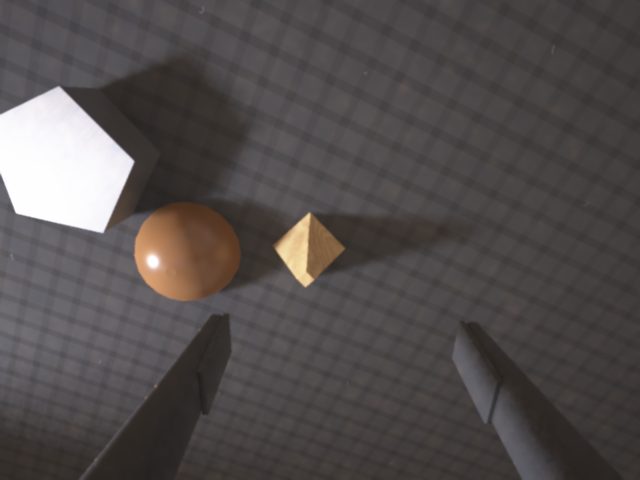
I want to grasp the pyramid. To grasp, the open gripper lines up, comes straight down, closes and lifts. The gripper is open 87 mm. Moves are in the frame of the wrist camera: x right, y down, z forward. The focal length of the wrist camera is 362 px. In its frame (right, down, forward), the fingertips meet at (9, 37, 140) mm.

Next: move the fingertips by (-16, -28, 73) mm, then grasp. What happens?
It's held firmly, and lifts cleanly.

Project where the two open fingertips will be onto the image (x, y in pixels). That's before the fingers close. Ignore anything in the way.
(234, 253) and (381, 258)

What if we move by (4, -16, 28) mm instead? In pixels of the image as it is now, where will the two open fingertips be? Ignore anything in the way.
(254, 283) and (441, 289)

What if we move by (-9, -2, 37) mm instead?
(231, 309) and (409, 314)
